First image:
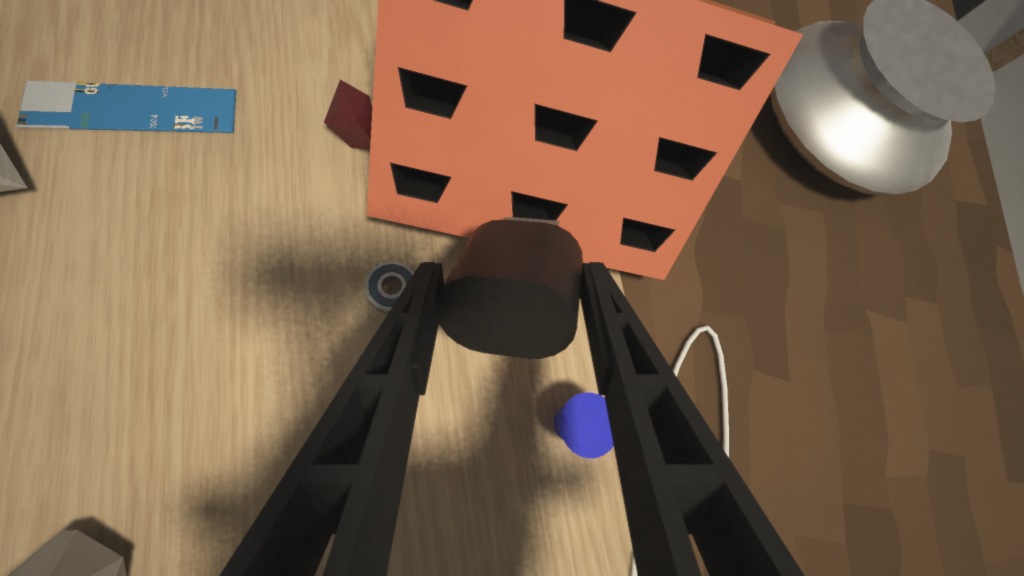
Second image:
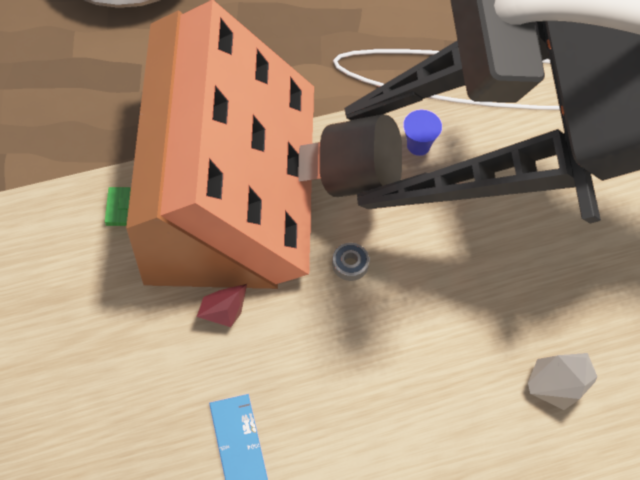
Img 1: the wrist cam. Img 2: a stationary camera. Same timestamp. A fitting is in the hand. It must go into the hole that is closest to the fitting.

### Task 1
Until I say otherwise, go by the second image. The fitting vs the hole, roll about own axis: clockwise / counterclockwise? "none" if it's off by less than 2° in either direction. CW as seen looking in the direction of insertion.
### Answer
Counterclockwise
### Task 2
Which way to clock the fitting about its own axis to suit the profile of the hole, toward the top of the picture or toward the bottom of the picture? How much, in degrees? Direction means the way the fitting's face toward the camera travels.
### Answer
14.3° up
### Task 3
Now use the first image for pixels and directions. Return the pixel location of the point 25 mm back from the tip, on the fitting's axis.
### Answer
(521, 264)
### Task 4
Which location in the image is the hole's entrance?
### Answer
(535, 211)
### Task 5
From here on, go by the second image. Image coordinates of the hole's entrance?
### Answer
(293, 161)
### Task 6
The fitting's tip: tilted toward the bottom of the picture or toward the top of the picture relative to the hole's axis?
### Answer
Up
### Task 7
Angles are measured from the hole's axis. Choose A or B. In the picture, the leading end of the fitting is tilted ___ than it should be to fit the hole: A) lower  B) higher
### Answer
B
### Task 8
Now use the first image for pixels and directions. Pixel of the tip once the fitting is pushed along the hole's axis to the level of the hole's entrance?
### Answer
(532, 227)
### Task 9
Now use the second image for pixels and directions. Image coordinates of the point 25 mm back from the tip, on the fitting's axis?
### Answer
(341, 159)
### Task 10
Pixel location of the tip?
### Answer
(304, 165)
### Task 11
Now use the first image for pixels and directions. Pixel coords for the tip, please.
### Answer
(532, 230)
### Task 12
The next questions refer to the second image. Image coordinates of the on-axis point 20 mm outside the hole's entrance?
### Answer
(323, 151)
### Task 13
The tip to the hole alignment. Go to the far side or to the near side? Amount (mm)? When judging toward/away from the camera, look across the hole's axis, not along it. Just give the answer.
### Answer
5.8 mm to the near side
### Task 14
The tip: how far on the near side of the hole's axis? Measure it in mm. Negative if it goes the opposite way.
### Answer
-5.8
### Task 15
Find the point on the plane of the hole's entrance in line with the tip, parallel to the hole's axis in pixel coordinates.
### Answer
(300, 166)
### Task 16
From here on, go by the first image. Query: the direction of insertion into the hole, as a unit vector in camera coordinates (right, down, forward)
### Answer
[0.00, -0.59, 0.80]
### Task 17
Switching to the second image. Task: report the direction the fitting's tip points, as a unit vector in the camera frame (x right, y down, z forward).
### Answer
[-0.81, 0.08, 0.58]
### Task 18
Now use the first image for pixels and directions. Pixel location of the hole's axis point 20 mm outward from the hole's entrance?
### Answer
(538, 237)
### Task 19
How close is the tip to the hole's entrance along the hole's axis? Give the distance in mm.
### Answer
2.3 mm
